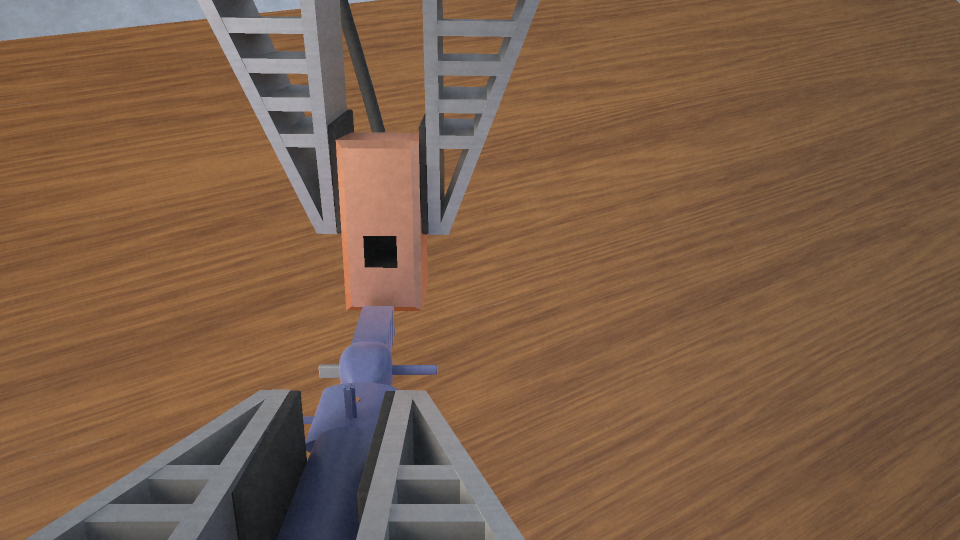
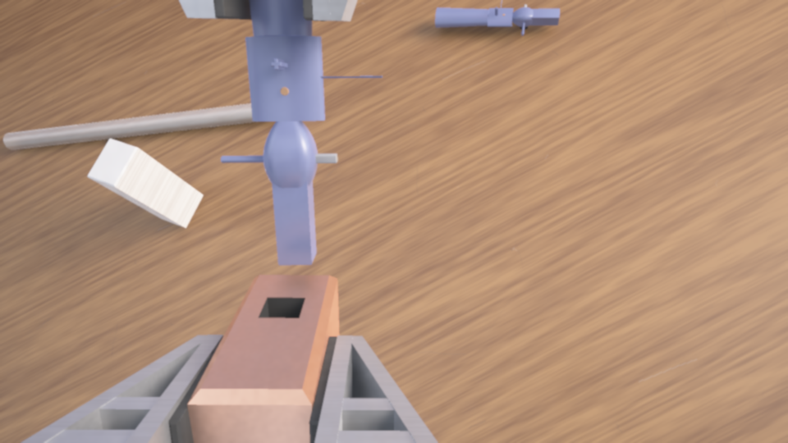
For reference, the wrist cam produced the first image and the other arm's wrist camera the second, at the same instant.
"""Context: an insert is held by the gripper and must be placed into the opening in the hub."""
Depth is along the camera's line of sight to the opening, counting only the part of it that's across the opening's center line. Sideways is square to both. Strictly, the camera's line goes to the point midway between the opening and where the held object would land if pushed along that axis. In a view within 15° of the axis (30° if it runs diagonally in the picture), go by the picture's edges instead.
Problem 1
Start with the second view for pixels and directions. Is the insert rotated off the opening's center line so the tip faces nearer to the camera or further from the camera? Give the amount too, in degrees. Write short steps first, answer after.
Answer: If it were straight, the insert would be seen about 65° from end-on
It's seen about 71° from end-on
Its back end leans 71 - 65 = 6° further from the camera, so its tip points nearer to the camera
So: 6 deg nearer
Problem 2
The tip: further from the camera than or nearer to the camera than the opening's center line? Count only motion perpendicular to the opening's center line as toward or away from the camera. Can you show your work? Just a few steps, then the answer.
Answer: The second view: tip at [298, 259], opening at [282, 307]
The first view: tip at [379, 318], opening at [380, 252]
Let g be the gap along the axis, d the offset away from the second view's camera, and s the offset to the right in the second view
s ≈ 2.8 mm
In the second view it looks 7.5 mm out along the axis: 0.86 g + 0.5 d - 0.01 s = 7.5
In the first view it looks 5.3 mm across the axis (right is positive): 0.65 d - 0.76 s = 5.3
Solving: g = 2.1 mm, d = 11.4 mm
So: Further
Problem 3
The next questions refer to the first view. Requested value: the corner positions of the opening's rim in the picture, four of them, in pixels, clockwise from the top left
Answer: [363, 235], [396, 236], [397, 267], [364, 267]
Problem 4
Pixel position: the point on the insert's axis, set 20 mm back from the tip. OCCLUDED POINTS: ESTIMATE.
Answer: [363, 382]
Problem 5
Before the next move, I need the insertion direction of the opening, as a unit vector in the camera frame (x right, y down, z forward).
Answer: [-0.01, -0.32, 0.95]
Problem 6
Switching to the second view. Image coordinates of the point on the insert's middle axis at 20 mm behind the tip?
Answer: [290, 138]
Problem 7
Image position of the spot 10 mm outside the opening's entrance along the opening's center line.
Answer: [277, 244]
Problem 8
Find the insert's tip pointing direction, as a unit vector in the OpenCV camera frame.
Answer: [0.01, 0.96, 0.28]
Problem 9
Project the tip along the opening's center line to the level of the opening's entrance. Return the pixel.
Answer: [298, 270]
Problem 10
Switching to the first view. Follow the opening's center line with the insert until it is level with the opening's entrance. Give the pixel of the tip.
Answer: [380, 314]
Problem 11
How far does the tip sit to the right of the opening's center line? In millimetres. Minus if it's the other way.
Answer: 4.5
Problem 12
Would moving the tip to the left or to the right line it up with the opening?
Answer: Left
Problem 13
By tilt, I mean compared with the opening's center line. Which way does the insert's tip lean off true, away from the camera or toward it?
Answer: Toward
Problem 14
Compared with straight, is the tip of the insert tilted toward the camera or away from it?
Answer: The tip is tilted 5° toward the camera.
